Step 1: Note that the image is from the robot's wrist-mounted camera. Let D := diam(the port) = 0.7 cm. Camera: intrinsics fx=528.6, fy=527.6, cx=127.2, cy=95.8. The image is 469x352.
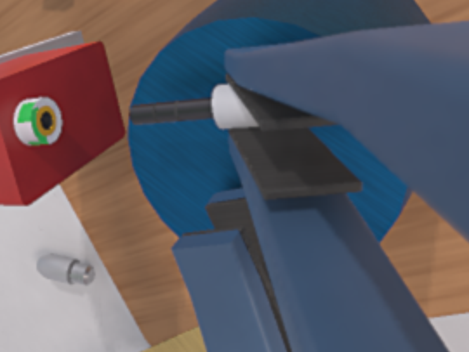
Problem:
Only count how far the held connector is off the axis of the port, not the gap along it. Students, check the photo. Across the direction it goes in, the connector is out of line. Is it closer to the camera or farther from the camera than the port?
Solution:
Closer
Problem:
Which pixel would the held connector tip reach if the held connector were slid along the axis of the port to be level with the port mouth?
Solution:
[38, 123]
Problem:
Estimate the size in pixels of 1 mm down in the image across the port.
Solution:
2.7
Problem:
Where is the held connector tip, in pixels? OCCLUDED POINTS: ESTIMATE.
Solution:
[132, 115]
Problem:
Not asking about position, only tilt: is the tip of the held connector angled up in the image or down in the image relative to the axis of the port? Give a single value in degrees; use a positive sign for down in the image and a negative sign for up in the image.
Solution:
-0.1
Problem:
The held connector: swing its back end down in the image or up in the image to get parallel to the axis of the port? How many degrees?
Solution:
Up, 0.1°
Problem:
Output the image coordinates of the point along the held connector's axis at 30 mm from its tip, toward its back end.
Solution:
[220, 107]
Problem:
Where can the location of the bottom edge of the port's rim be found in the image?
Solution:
[47, 130]
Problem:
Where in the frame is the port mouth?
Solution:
[46, 120]
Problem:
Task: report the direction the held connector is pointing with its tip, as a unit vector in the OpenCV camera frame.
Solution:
[-0.84, 0.10, 0.53]
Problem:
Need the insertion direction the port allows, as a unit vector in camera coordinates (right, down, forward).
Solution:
[-0.84, 0.10, 0.53]
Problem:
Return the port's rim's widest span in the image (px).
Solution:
19 px
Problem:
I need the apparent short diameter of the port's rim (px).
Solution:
13 px
